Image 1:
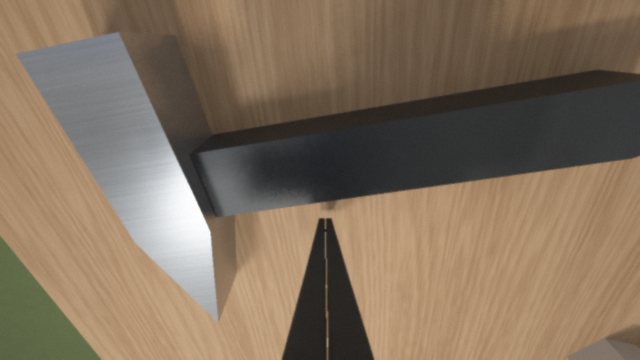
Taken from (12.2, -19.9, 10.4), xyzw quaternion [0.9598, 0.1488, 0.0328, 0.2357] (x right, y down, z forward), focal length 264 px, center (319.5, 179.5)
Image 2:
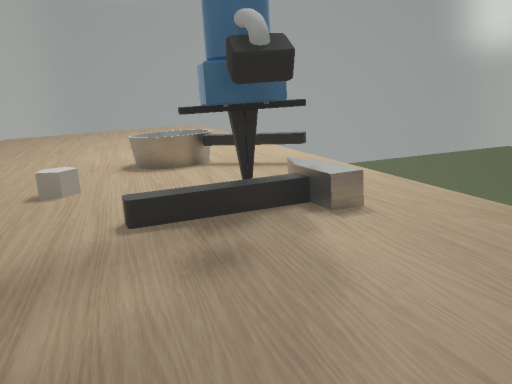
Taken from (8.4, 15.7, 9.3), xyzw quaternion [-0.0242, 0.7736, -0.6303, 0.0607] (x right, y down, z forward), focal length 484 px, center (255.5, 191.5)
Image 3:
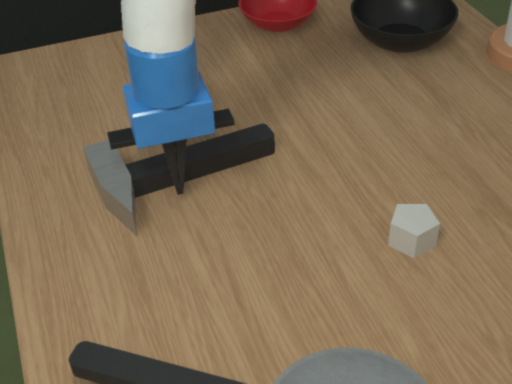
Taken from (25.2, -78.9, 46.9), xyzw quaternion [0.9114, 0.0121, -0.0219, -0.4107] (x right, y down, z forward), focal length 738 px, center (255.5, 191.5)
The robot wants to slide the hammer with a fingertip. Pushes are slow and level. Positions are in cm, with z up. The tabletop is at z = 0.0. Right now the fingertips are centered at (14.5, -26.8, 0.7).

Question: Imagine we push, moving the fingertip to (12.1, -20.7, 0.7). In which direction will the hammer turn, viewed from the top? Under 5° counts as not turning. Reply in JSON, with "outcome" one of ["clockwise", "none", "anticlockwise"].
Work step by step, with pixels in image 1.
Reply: The push goes from (325, 222) to (312, 64).
In image 1, it goes mostly up.
The center of mass is at (189, 172). Projected to the push's height, it's at (197, 164).
The push's line passes right of the center of mass.
Pushing up, right of the center of mass, turns it counterclockwise.
Answer: {"outcome": "anticlockwise"}
